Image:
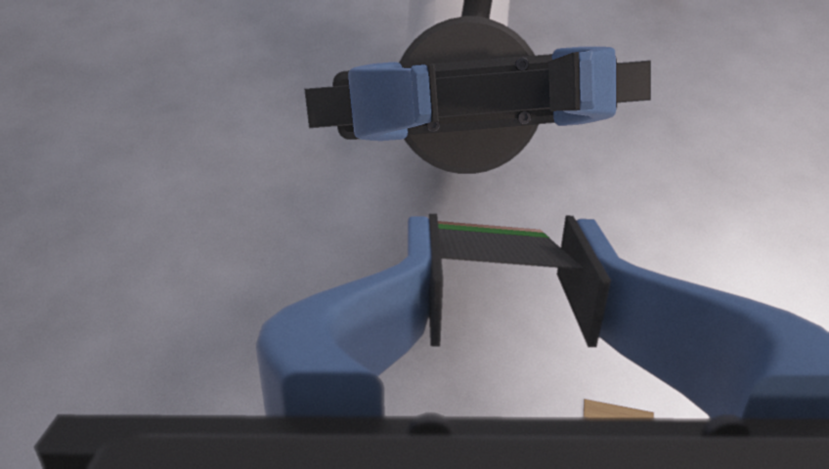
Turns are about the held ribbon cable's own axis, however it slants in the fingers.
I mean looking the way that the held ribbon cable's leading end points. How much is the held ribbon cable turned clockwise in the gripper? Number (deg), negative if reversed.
+4
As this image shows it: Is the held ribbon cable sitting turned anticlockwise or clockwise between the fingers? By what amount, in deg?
clockwise, 4 degrees
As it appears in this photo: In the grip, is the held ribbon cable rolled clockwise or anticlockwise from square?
clockwise
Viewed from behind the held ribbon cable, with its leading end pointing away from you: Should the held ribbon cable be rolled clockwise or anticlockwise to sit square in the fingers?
anticlockwise
